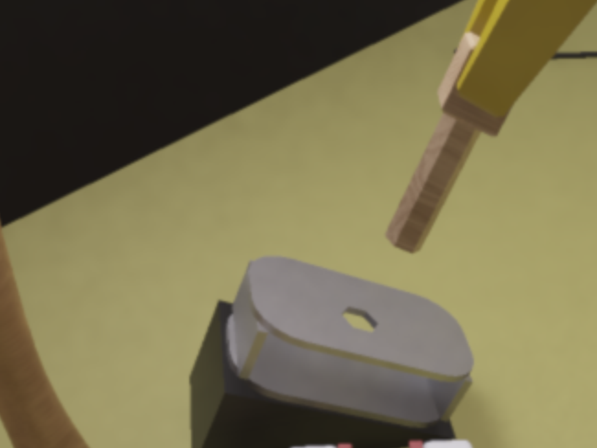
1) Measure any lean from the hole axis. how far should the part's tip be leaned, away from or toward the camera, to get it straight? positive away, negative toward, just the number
+3°
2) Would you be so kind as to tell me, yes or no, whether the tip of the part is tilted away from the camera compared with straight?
No
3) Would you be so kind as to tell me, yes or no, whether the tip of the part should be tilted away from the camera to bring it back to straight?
Yes
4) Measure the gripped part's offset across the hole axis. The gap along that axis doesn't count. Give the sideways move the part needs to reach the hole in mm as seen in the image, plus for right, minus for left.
-0.9 mm
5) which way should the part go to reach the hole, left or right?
left
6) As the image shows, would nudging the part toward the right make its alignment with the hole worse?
Yes
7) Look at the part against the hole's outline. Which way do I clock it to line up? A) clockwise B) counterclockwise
B
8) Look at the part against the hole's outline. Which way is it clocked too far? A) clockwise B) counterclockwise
A
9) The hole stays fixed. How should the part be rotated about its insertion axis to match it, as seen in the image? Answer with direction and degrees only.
counterclockwise 12 degrees
